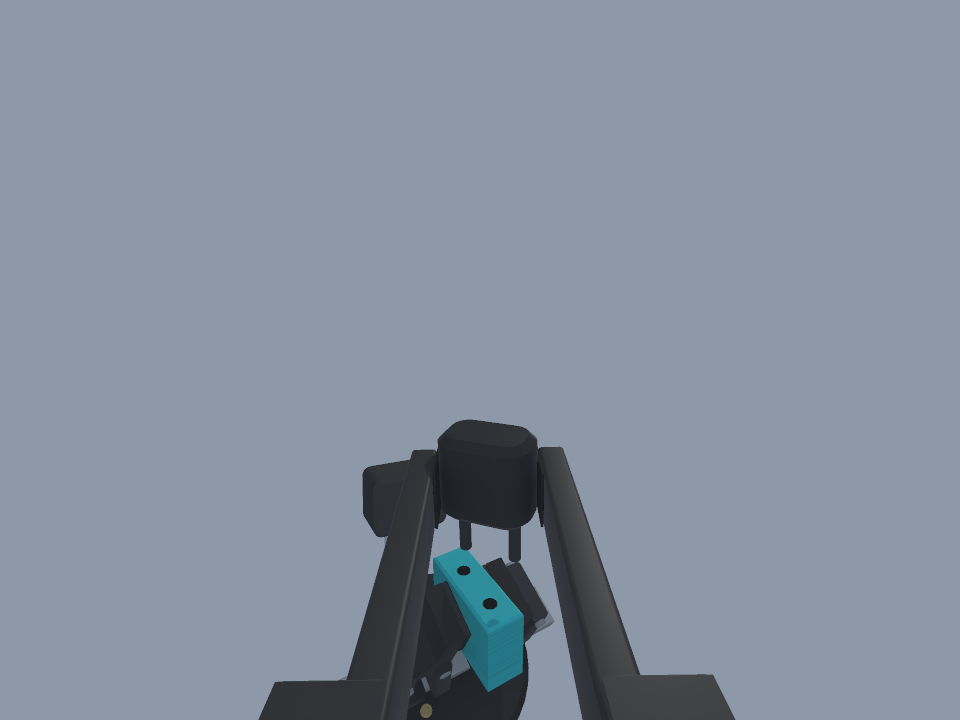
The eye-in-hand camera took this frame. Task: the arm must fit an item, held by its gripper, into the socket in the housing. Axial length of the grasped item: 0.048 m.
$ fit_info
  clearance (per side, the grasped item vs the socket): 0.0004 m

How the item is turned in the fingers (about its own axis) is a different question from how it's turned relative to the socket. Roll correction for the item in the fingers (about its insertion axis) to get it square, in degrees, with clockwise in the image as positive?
-22°
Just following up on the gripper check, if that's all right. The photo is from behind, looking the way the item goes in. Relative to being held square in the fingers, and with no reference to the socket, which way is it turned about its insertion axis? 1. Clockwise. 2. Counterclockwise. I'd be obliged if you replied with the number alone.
1
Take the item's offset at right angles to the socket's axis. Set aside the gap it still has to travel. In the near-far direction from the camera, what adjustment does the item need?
Move it nearer the camera.
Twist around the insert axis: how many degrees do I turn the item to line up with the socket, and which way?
37°, clockwise
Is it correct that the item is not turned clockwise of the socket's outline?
Yes
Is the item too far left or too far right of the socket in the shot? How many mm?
Right, 5 mm
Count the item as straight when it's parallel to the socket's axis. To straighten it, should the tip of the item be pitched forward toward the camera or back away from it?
The tip should be pitched back away from the camera.
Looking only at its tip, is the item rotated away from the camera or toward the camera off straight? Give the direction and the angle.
Toward the camera, 2°
